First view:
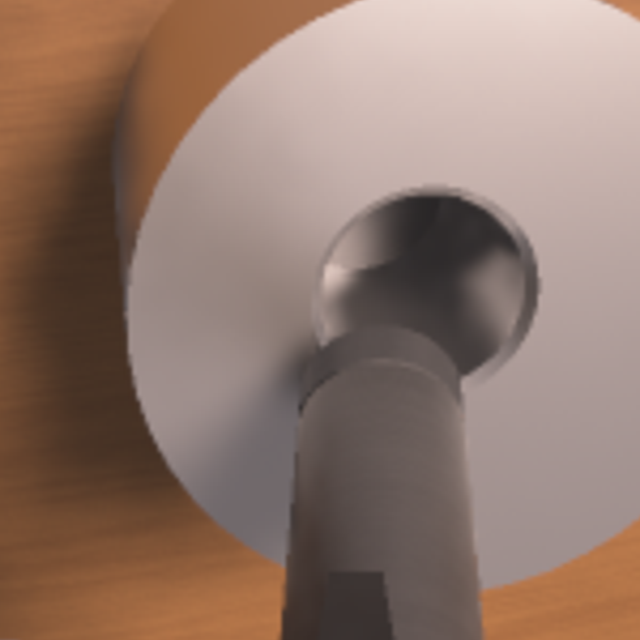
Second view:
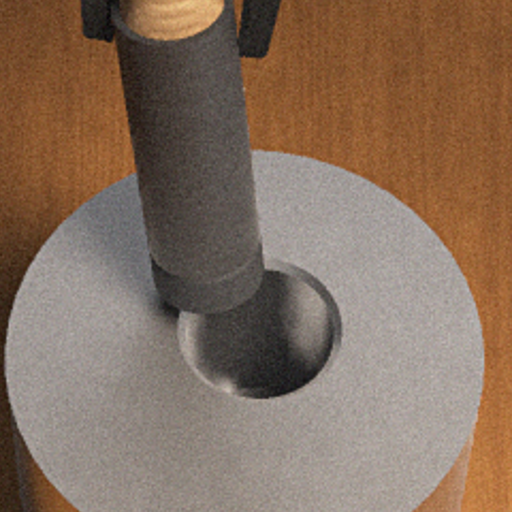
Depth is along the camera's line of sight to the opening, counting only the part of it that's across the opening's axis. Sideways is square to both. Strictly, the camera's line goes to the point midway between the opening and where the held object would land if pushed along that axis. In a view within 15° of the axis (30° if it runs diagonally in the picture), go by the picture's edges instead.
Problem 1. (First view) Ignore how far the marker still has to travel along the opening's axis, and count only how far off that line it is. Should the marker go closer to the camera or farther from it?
Closer
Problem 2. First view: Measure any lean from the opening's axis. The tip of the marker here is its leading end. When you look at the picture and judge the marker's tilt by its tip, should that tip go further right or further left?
The tip should go further left.
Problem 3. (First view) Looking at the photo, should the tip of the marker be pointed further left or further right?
It should be pointed further left.
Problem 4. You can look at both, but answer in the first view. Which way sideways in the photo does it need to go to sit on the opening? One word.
right
